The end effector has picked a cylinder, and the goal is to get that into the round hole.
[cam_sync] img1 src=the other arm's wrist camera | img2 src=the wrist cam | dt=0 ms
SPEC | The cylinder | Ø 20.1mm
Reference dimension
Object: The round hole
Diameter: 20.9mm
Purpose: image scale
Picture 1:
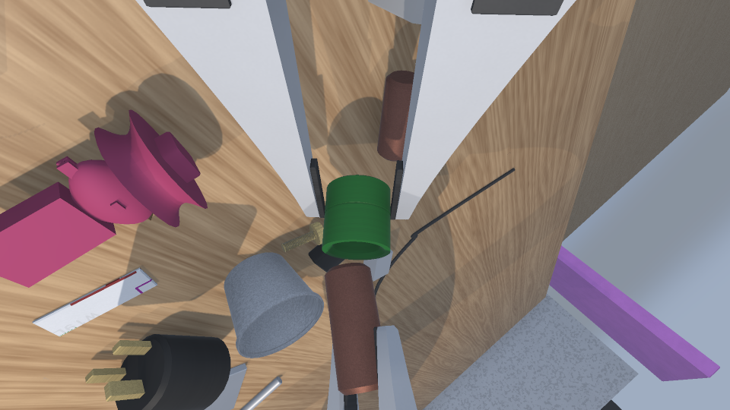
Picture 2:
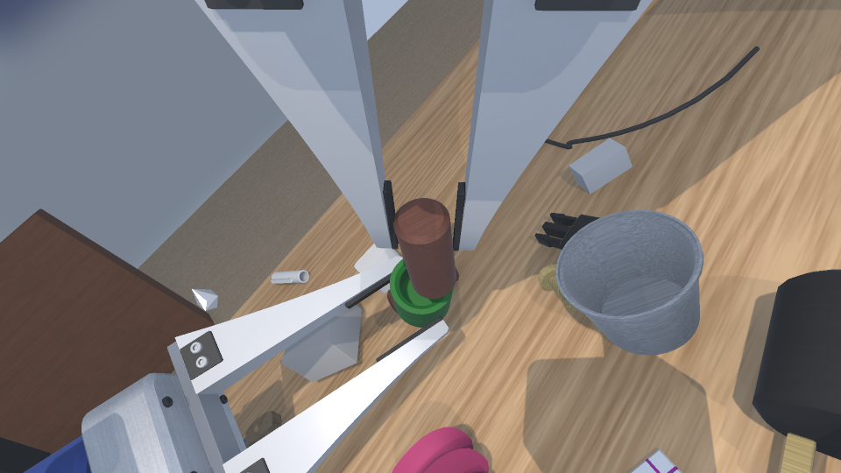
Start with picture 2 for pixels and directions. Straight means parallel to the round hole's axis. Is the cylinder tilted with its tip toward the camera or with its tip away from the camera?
It's tilted 9° with its tip toward the camera.
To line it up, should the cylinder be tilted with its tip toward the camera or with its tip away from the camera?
Tilt it 9° with its tip away from the camera.
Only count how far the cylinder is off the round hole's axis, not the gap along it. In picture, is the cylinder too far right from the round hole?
Yes
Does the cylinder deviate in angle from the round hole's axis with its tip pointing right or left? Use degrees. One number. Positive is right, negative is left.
6
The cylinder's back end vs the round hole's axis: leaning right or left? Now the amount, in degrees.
Left, 6°
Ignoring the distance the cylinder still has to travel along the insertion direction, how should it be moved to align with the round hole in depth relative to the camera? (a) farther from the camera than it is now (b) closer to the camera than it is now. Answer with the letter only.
a
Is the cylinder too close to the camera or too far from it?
Too close
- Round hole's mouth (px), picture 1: (356, 250)
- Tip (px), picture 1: (346, 268)
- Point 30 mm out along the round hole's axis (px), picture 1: (353, 323)
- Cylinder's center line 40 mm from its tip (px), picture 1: (361, 368)
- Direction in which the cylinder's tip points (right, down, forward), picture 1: [-0.17, -0.90, 0.41]
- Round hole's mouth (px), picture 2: (421, 282)
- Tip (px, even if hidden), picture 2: (434, 280)
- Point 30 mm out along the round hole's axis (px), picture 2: (420, 259)
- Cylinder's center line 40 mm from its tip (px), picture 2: (423, 229)
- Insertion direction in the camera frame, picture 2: [0.02, 0.41, 0.91]
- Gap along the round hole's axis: 7 mm
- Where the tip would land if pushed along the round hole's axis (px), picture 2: (433, 284)
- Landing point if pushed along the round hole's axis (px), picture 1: (347, 253)
